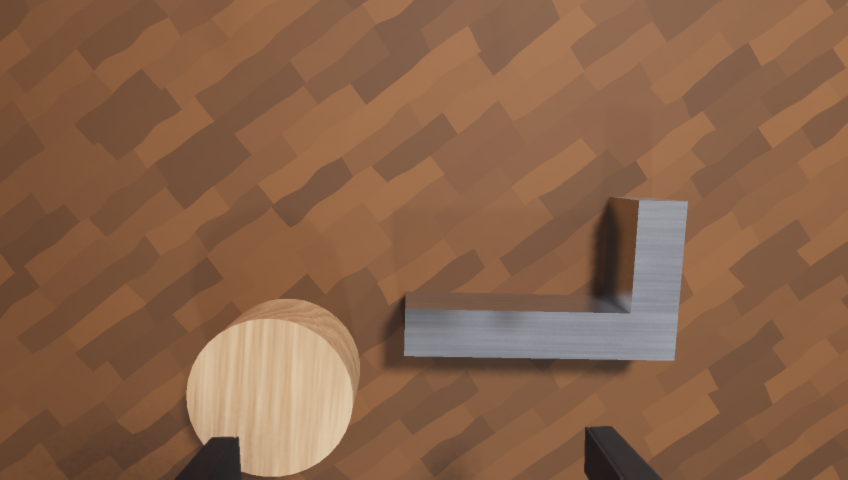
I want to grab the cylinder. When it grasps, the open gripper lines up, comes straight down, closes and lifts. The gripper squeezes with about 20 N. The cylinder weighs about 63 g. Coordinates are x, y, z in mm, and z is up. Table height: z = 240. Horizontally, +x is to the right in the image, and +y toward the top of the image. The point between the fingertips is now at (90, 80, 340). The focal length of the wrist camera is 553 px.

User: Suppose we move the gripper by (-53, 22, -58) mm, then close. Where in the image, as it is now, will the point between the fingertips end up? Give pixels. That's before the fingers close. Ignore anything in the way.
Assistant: (264, 318)

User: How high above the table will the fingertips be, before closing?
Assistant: 42 mm

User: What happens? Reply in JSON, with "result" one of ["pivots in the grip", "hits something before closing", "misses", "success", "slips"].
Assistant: {"result": "misses"}
